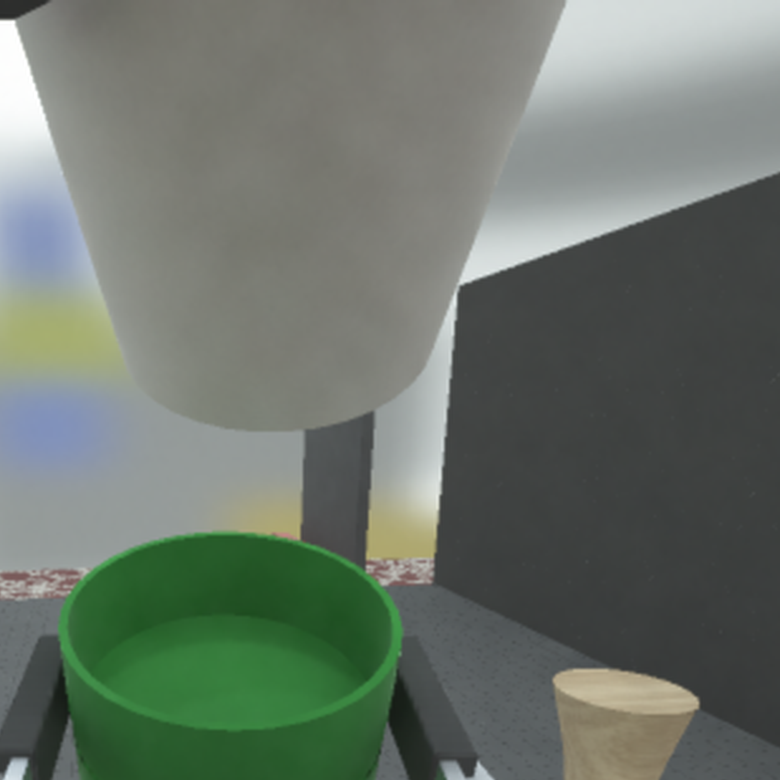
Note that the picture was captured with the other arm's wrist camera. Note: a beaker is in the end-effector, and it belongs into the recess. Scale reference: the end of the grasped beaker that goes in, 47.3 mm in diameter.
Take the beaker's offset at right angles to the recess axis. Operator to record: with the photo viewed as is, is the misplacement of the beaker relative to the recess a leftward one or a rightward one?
Rightward

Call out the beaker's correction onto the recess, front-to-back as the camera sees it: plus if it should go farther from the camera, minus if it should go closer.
-7.6 mm

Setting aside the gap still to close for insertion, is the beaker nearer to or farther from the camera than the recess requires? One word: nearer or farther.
farther

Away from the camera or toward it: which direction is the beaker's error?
Away from the camera.

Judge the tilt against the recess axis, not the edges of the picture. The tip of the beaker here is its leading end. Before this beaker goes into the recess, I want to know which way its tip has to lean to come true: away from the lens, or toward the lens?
Toward the lens

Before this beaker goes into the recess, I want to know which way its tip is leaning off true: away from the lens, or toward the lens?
Away from the lens

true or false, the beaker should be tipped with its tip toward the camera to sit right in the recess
true

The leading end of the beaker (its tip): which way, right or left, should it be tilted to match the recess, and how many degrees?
Left, 2°

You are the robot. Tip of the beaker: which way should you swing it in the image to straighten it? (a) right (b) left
b

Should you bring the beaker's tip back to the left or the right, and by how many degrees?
The left, 2°
